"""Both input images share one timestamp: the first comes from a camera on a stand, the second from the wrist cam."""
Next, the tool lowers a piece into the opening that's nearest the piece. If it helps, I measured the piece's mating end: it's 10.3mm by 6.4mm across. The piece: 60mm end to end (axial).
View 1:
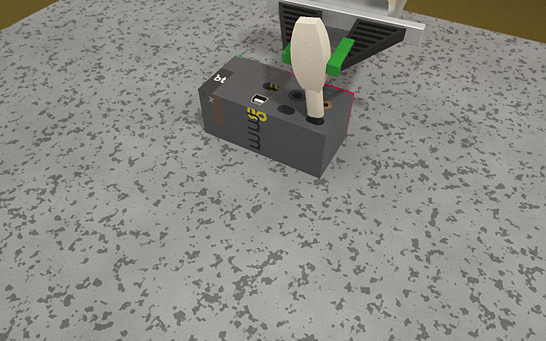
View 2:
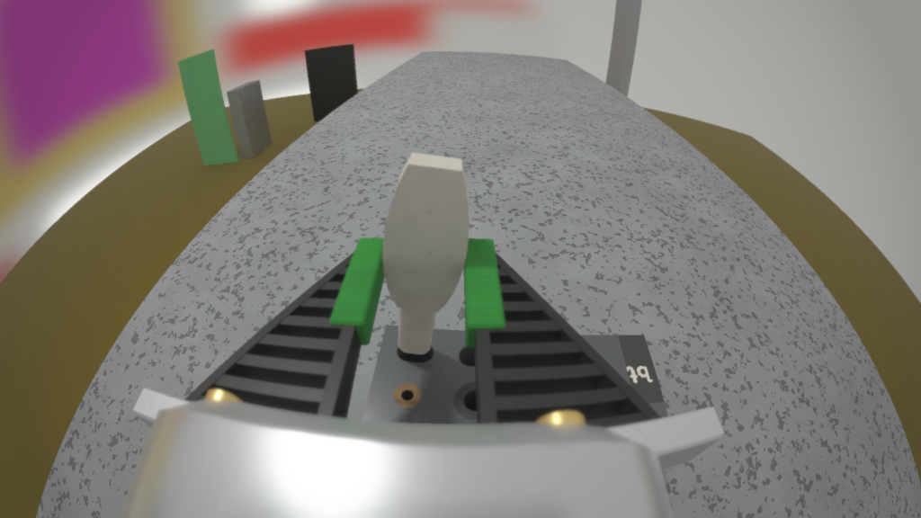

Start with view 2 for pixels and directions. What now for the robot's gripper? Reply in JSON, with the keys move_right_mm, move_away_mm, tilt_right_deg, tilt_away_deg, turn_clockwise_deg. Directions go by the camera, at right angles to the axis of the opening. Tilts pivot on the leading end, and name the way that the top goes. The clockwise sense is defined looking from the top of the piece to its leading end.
{"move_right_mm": 0.1, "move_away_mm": 0.5, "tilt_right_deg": -9, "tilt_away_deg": 0, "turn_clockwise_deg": 4}

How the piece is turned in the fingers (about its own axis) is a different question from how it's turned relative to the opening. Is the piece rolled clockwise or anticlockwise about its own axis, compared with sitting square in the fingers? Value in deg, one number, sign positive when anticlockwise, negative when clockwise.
0
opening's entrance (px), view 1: (314, 119)
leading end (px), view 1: (315, 114)
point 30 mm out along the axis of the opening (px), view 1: (319, 78)
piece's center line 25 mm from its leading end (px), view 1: (312, 79)
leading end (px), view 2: (414, 345)
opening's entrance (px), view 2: (415, 351)
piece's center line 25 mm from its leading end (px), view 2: (420, 288)
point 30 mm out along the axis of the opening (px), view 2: (406, 285)
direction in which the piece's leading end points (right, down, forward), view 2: [-0.16, 0.78, 0.61]
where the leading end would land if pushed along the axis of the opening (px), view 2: (415, 352)
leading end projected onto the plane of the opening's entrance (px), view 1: (315, 119)
